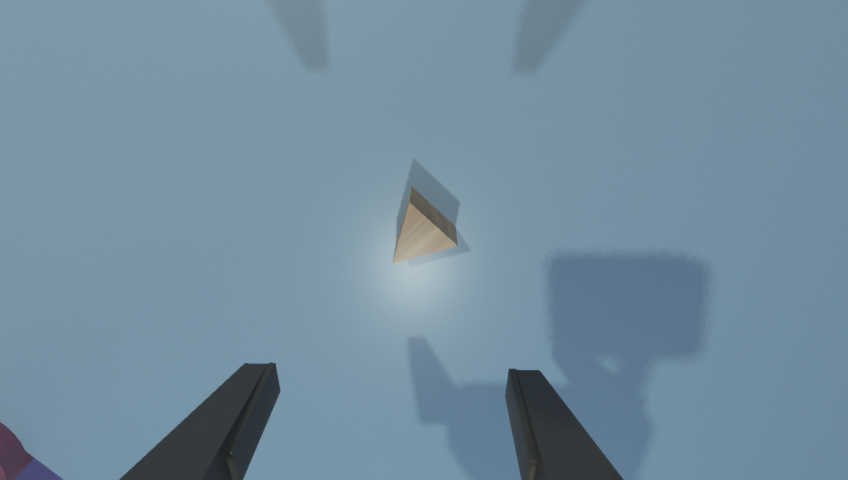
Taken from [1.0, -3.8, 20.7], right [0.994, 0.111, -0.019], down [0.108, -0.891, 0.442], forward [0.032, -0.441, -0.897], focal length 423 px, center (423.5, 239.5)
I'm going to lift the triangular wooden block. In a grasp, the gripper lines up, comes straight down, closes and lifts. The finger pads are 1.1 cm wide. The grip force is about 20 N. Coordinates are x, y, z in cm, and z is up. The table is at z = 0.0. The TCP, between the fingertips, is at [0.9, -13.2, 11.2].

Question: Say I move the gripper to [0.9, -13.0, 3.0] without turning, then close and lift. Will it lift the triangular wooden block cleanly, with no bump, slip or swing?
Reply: No

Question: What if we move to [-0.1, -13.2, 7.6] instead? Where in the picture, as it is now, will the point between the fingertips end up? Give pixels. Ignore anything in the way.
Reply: [373, 304]

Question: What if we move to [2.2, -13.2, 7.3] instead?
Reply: [433, 306]
